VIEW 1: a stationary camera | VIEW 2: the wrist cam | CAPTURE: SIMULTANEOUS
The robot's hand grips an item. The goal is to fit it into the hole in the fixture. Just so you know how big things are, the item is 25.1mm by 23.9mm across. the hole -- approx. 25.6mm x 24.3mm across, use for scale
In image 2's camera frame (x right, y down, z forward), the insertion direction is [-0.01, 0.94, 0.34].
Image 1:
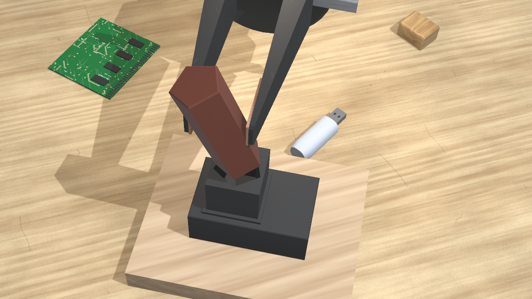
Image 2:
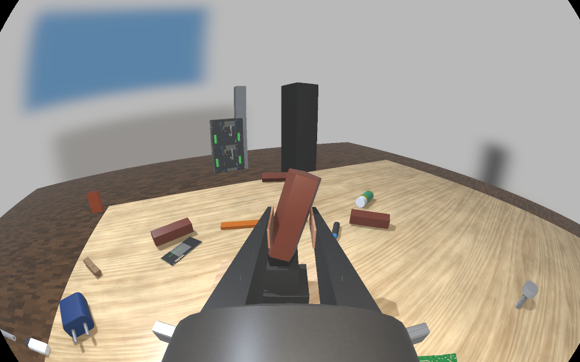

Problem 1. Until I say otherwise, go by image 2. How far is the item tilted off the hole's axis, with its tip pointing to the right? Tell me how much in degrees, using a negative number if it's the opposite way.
-17.4
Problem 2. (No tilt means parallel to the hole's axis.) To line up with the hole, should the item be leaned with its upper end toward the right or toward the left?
Its upper end should be leaned toward the left.
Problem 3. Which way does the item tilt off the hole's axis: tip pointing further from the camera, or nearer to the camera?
Nearer
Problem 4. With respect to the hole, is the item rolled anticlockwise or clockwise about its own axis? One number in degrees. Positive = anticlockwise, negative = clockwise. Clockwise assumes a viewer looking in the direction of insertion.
-0.9
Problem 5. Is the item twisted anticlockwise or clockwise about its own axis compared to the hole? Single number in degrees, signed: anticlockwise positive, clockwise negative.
-0.9
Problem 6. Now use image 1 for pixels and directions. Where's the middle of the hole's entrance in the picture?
x=238, y=166
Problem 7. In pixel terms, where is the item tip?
x=239, y=158
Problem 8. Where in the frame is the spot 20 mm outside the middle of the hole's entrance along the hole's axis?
x=238, y=144
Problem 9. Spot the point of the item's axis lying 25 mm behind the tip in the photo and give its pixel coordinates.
x=224, y=133
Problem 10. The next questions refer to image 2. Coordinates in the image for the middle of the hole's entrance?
x=280, y=257
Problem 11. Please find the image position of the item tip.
x=279, y=252
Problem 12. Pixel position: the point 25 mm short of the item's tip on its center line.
x=288, y=226
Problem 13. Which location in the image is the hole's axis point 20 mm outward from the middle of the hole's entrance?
x=280, y=238
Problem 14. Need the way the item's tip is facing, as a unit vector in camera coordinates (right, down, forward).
[-0.30, 0.93, 0.19]
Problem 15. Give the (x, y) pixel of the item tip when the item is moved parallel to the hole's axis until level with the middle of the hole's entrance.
x=279, y=258
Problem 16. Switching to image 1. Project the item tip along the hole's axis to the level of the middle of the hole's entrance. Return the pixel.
x=239, y=165
